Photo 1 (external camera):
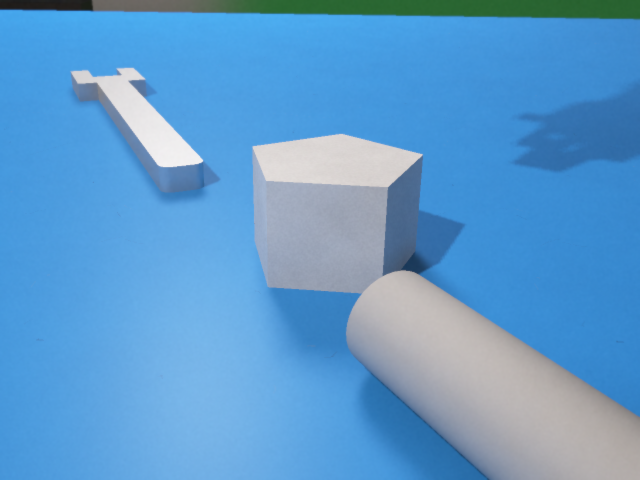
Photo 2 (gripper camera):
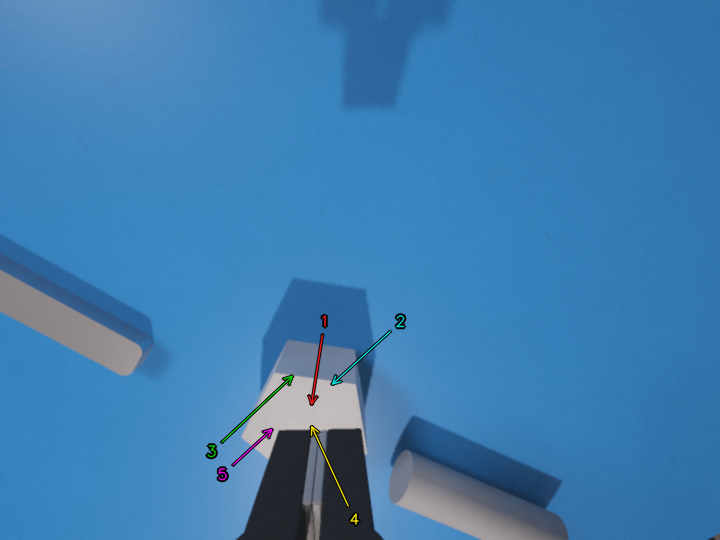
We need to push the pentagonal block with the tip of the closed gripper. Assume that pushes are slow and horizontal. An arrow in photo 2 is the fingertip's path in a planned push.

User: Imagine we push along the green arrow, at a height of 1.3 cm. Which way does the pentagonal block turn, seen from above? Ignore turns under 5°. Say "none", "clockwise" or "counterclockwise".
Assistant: clockwise
